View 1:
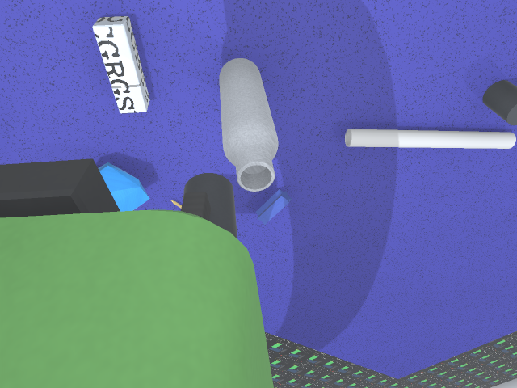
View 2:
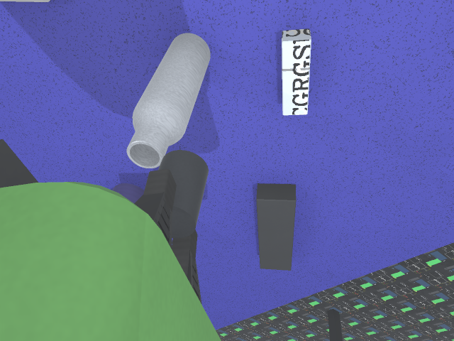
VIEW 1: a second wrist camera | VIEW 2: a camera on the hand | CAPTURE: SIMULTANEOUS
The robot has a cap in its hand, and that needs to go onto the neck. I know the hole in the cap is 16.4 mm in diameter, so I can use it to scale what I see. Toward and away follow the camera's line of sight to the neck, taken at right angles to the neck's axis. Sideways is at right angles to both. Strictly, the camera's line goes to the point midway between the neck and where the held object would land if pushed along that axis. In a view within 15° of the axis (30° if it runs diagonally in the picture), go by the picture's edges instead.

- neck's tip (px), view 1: (256, 177)
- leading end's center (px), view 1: (209, 191)
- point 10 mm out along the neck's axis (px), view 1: (258, 193)
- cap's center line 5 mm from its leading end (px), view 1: (209, 200)
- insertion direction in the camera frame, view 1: [-0.11, -0.67, 0.74]
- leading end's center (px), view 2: (185, 167)
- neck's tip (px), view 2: (144, 155)
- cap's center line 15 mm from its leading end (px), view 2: (176, 195)
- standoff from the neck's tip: 6.9 mm
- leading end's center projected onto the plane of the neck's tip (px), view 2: (188, 156)
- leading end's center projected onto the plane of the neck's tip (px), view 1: (209, 180)

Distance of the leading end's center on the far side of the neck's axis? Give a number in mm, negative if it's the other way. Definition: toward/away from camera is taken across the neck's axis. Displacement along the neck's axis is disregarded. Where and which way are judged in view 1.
-0.5

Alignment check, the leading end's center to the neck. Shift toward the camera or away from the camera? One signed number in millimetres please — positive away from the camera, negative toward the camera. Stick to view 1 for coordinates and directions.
0.5

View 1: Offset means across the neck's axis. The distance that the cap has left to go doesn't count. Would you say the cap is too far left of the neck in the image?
Yes

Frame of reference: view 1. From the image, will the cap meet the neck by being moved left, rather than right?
No
